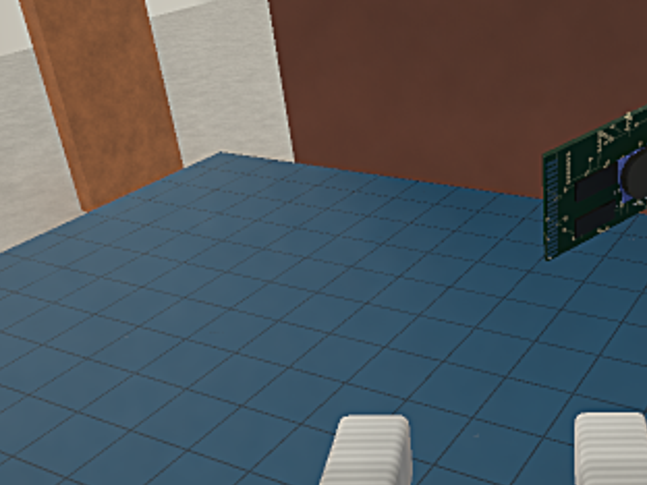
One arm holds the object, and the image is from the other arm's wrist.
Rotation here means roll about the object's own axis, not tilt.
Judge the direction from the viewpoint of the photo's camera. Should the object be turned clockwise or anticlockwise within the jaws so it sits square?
Anticlockwise
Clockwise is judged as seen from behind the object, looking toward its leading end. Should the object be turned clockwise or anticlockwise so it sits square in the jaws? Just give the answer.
Clockwise
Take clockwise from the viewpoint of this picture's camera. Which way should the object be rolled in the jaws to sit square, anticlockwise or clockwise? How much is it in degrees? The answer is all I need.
Anticlockwise, 15°
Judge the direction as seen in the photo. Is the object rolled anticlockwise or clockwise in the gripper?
Clockwise
